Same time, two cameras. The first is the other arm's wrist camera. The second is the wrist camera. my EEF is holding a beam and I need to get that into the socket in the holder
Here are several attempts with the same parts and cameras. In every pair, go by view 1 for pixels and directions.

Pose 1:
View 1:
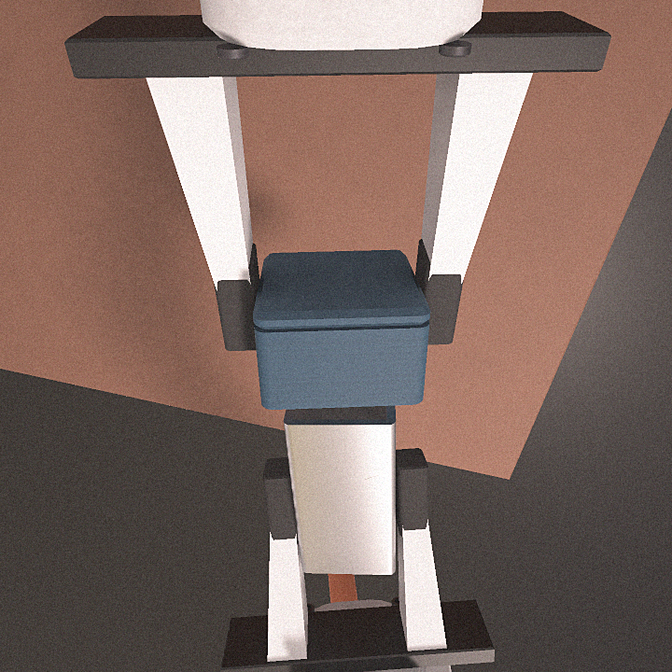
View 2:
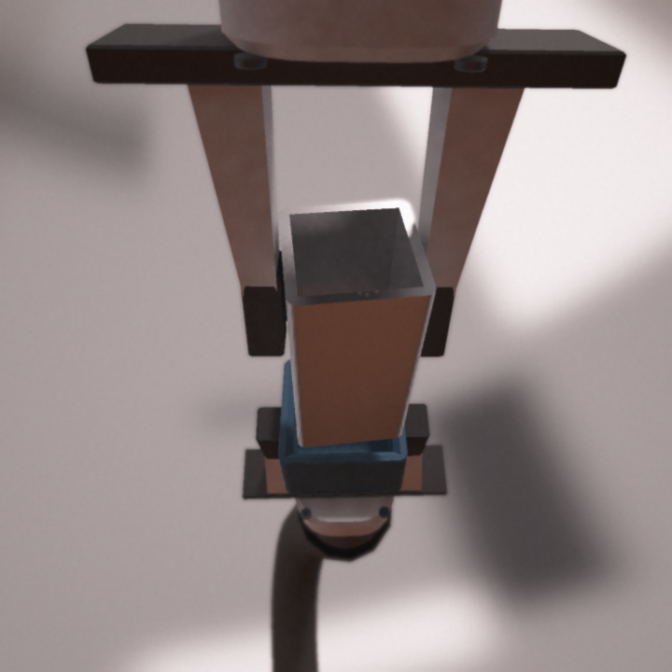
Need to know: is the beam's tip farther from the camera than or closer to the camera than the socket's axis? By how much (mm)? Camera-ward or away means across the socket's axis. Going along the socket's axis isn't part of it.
farther, 4.3 mm
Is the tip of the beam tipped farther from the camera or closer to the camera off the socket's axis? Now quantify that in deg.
0°
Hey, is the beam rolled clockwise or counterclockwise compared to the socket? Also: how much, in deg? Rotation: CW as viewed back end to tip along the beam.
counterclockwise, 6°
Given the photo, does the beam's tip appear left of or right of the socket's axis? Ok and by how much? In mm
right, 0.7 mm

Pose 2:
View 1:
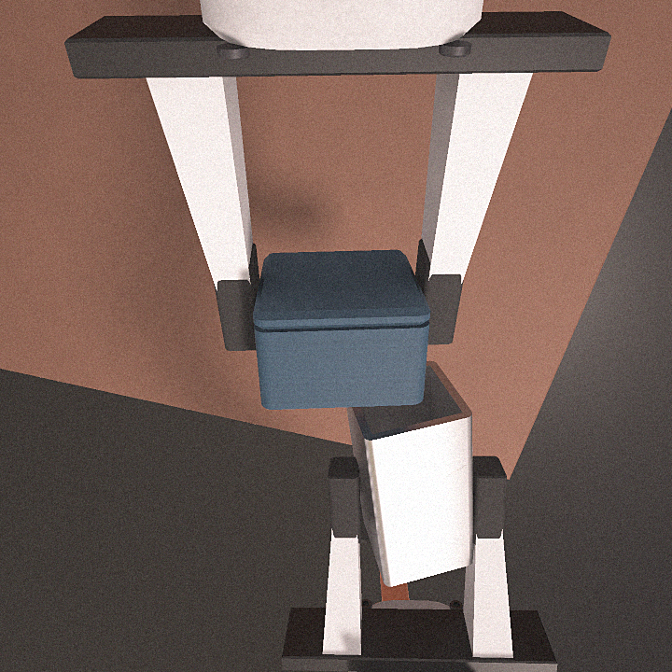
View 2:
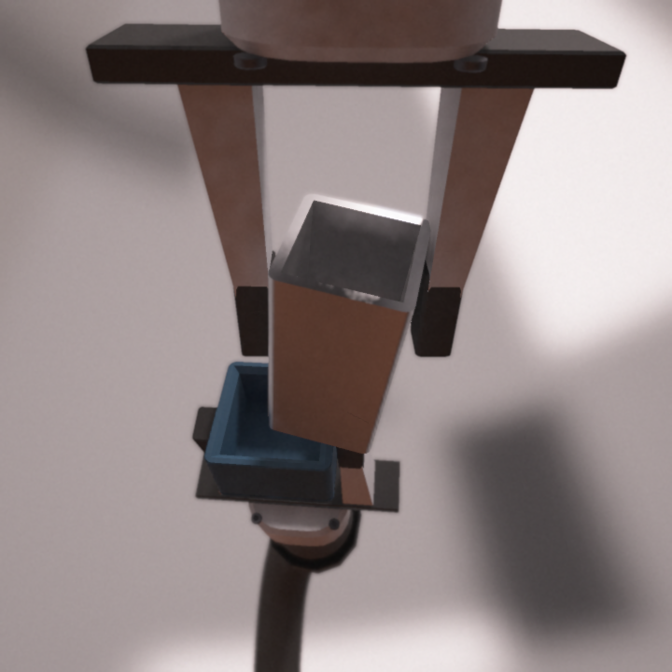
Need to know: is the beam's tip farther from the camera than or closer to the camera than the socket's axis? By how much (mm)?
farther, 4.6 mm
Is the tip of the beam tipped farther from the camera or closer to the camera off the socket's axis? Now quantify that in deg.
closer, 1°
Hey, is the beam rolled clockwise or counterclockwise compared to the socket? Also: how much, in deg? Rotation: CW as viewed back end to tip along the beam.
clockwise, 9°
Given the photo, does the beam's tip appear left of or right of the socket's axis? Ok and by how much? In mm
right, 17.9 mm

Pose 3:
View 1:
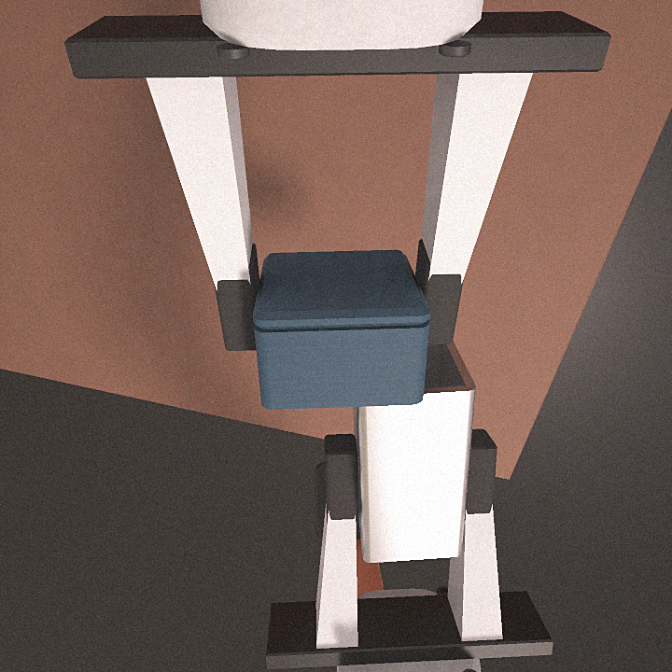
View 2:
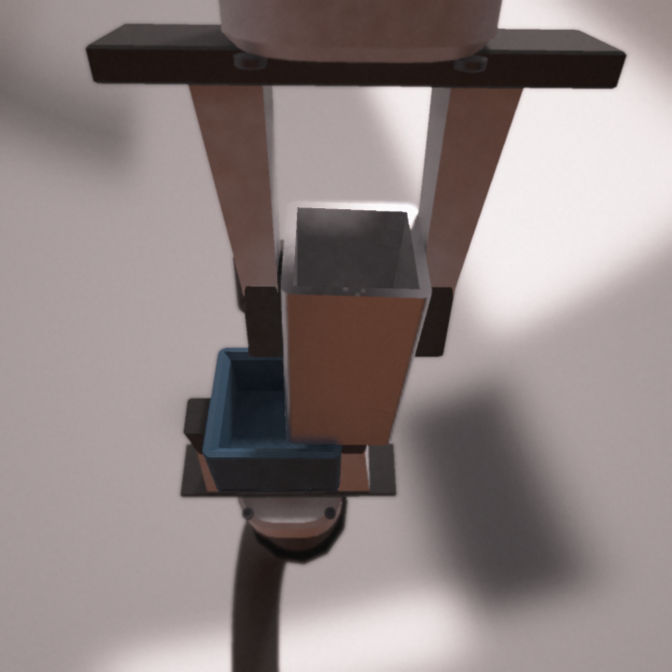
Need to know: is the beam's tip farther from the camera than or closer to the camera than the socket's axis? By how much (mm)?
farther, 3.3 mm
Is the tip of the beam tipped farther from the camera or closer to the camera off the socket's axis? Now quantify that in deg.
farther, 1°
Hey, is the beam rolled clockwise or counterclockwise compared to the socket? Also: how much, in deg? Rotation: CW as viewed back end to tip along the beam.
0°
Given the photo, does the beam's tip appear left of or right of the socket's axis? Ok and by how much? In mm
right, 18.6 mm

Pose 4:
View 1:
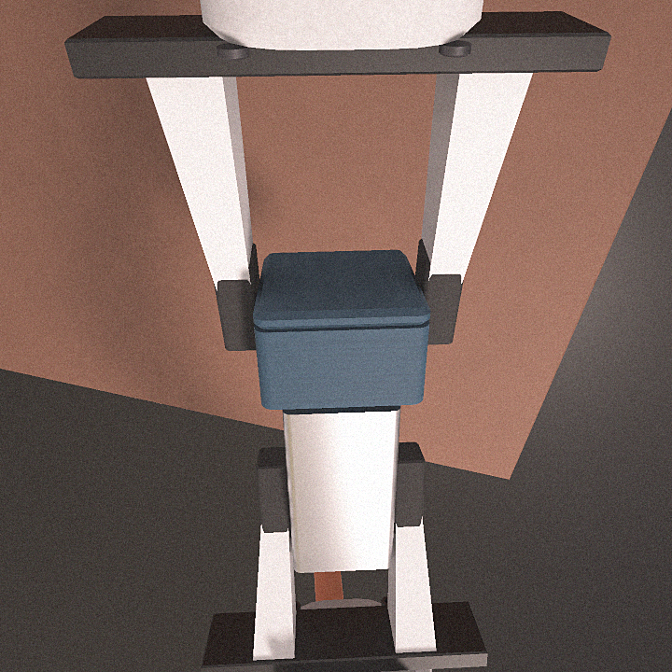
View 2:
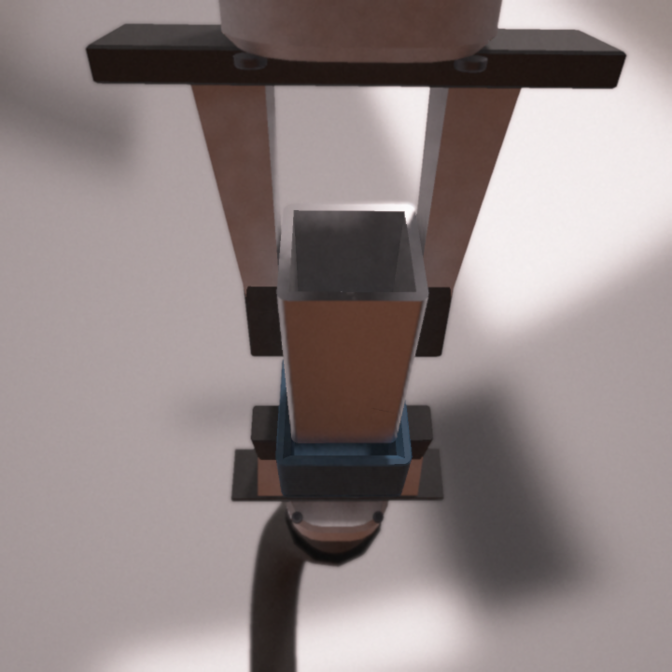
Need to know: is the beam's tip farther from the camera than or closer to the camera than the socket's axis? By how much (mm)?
0.0 mm
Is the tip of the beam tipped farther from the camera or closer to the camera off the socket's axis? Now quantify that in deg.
0°
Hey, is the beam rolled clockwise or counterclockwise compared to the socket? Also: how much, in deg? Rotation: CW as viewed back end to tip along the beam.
0°
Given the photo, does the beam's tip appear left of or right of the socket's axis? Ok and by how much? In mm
0.0 mm

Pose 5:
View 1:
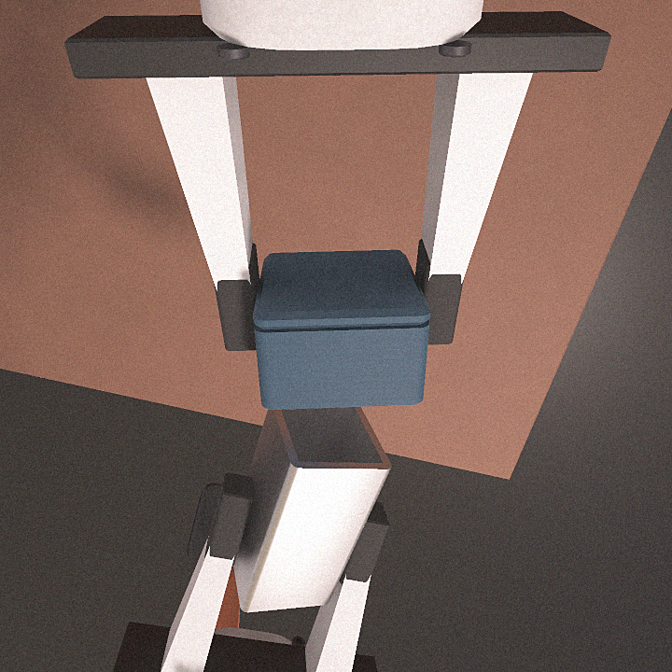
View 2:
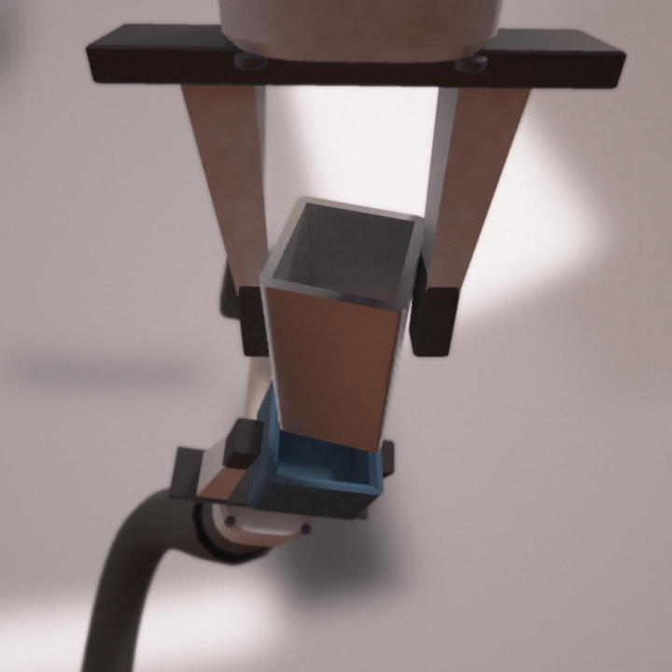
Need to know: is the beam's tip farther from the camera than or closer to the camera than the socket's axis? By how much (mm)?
closer, 0.2 mm
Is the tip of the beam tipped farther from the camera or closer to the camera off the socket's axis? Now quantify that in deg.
farther, 2°
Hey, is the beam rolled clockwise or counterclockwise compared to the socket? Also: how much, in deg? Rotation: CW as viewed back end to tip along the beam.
clockwise, 15°
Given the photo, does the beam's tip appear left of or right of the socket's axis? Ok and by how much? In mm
left, 3.0 mm

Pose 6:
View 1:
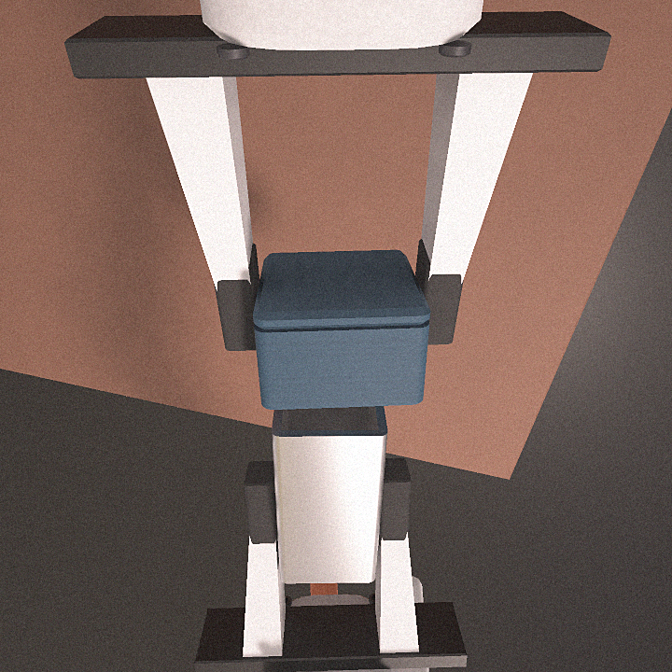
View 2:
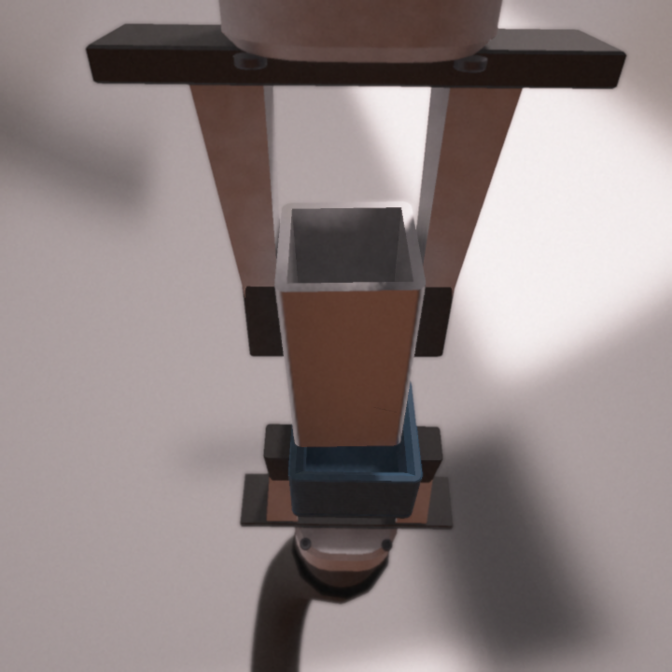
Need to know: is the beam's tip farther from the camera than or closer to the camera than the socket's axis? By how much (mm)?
closer, 0.3 mm
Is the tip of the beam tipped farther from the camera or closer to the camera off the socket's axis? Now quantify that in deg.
closer, 1°
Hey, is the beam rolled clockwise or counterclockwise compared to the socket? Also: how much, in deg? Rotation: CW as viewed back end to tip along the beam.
counterclockwise, 1°
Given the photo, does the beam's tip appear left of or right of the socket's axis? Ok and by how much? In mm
left, 2.9 mm
